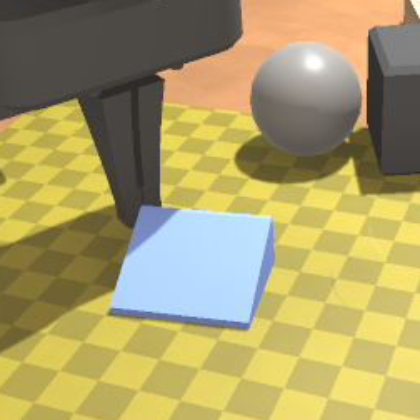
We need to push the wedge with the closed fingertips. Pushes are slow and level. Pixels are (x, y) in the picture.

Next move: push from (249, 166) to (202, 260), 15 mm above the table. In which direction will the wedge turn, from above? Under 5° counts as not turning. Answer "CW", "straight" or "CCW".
CW
